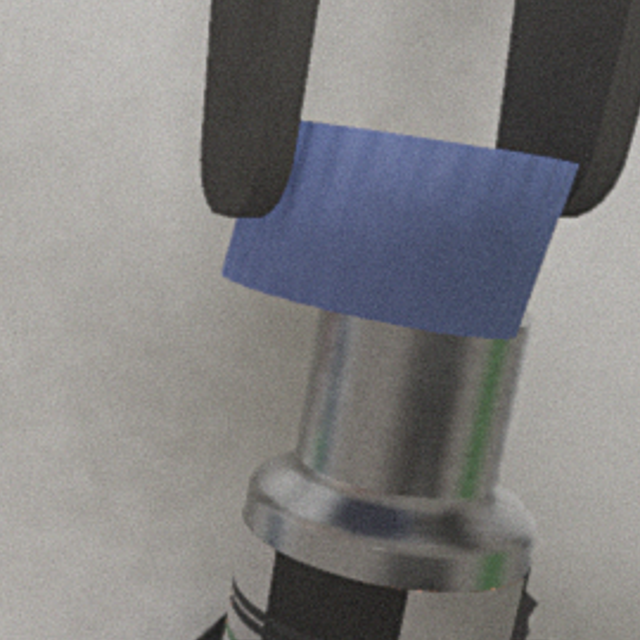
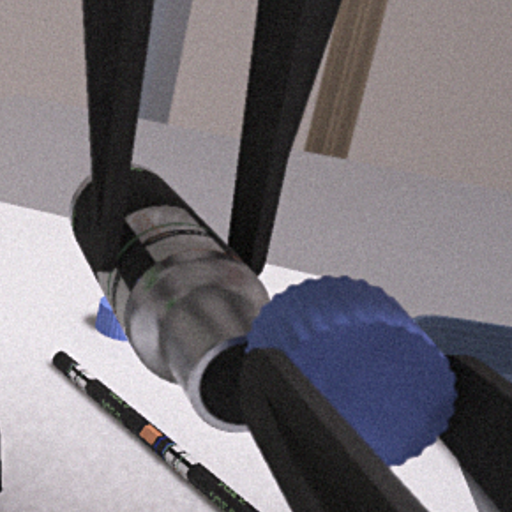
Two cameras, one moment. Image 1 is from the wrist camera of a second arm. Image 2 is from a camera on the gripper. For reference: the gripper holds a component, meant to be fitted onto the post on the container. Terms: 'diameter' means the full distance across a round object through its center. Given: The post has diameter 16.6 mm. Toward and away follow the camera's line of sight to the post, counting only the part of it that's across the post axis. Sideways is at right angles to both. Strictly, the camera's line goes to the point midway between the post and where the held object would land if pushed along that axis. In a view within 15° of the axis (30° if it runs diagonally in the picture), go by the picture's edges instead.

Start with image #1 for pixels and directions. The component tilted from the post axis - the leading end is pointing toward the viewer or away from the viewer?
Toward
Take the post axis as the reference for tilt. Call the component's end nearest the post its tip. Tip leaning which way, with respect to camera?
Toward the camera.
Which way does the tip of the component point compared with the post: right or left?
Left
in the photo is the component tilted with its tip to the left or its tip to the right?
left
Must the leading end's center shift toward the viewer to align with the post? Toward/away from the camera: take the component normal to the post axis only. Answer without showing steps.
No
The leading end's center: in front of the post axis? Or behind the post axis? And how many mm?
In front, 11.5 mm
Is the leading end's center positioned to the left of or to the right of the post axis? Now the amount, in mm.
Left, 4.7 mm
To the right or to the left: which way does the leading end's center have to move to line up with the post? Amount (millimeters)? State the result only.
Right, 4.7 mm
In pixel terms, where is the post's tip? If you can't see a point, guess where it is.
(424, 303)
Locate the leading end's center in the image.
(361, 302)
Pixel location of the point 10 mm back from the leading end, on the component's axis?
(399, 180)
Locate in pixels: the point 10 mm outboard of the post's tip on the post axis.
(446, 190)
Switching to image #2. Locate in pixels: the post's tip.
(245, 384)
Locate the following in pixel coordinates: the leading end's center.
(327, 346)
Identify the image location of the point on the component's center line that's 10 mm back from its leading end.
(352, 385)
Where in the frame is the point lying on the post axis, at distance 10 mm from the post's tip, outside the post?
(274, 424)
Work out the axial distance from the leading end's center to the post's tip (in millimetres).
1.9 mm
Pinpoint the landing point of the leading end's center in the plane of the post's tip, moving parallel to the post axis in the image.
(321, 340)
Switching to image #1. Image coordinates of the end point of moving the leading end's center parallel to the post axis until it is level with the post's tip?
(357, 324)
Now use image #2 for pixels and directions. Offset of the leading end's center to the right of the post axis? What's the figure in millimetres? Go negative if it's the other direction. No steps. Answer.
12.3
